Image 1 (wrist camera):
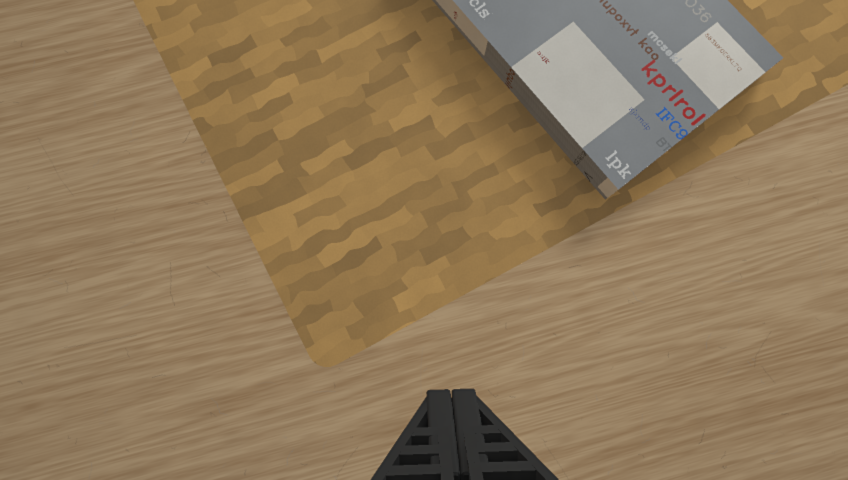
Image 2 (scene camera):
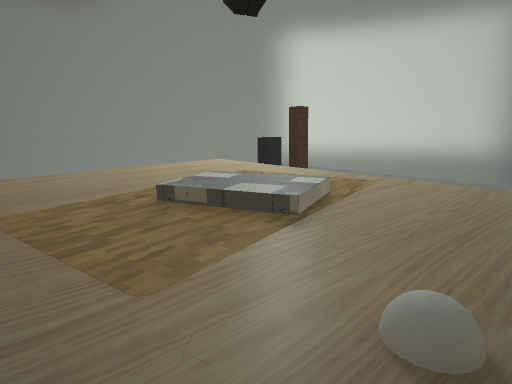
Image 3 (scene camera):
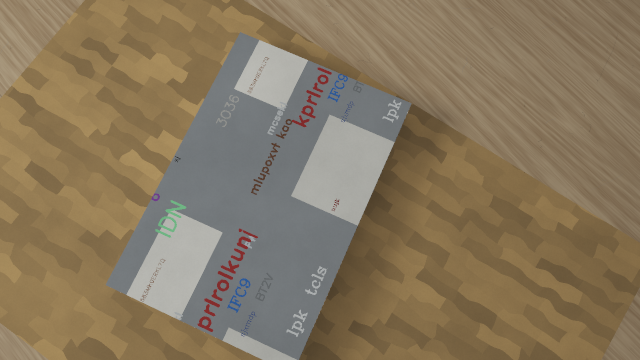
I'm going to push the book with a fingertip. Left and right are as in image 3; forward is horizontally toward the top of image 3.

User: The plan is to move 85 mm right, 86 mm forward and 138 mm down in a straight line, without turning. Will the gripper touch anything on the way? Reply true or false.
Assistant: false
